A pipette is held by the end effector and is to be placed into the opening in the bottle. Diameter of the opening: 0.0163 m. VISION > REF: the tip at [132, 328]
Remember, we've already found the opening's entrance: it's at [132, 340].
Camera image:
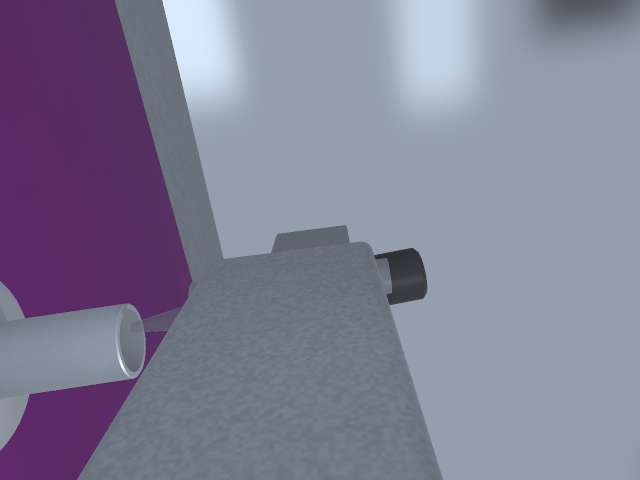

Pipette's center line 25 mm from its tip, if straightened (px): [228, 314]
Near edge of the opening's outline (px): [120, 342]
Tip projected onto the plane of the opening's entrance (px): [128, 328]
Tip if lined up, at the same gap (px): [137, 339]
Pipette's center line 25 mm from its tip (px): [227, 309]
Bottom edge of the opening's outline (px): [135, 371]
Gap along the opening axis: 1.2 mm
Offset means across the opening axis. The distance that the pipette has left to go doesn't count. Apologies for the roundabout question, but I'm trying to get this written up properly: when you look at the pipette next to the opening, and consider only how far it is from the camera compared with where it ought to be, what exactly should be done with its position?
Move it farther from the camera
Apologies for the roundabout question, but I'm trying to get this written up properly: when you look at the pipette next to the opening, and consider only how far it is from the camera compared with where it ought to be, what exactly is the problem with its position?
It's too close to the camera
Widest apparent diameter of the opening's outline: 63 px
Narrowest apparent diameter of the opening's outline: 24 px
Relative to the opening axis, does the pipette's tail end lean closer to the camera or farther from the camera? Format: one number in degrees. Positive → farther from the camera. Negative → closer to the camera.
-1.0
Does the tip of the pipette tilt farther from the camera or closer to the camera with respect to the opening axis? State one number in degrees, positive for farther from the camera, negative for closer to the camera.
1.0
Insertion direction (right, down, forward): [-0.99, 0.14, -0.02]
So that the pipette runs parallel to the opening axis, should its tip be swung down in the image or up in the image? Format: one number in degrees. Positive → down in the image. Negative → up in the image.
-2.5
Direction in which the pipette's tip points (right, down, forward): [-0.98, 0.19, -0.01]
